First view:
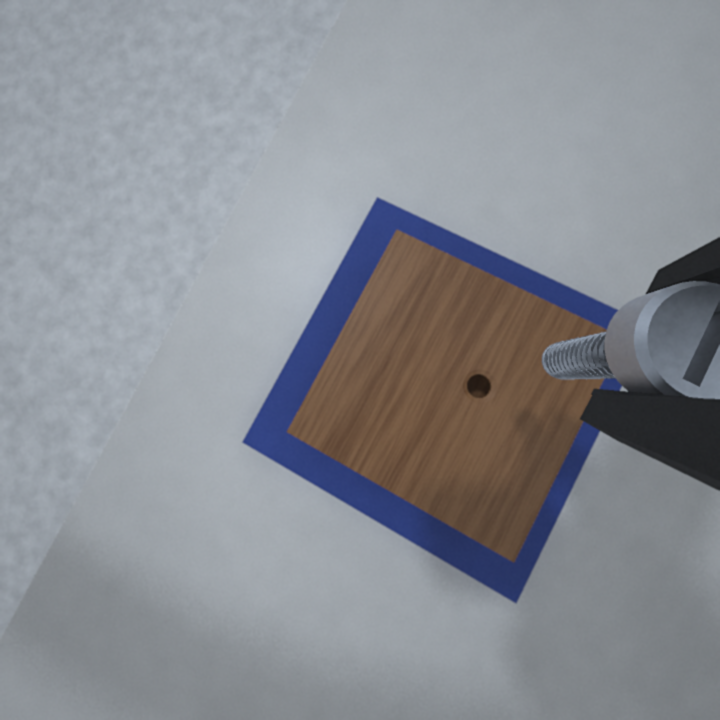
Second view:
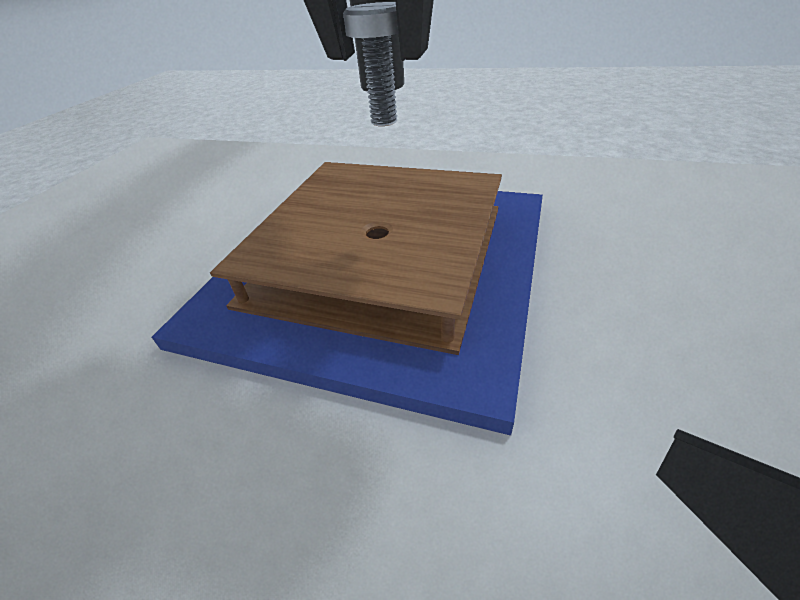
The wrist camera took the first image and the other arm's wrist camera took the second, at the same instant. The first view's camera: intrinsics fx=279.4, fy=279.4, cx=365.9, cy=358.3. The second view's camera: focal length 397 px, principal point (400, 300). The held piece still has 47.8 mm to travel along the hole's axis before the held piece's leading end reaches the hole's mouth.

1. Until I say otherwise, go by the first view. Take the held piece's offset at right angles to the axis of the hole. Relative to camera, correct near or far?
Near
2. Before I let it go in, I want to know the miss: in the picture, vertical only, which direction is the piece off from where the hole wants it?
Up
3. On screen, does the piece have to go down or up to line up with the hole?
Down
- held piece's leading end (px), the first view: (559, 360)
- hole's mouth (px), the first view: (480, 386)
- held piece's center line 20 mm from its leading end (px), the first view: (624, 353)
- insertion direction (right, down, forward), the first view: [0.06, 0.08, 0.99]
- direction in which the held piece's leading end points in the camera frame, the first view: [0.06, 0.08, 0.99]
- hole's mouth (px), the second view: (377, 230)
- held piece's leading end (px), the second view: (384, 121)
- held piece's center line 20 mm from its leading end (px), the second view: (378, 59)
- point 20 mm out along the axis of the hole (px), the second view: (371, 189)
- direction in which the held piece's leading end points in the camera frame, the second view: [0.07, 0.74, 0.67]
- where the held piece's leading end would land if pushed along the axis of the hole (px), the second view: (394, 233)
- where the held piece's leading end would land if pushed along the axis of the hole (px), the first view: (490, 369)
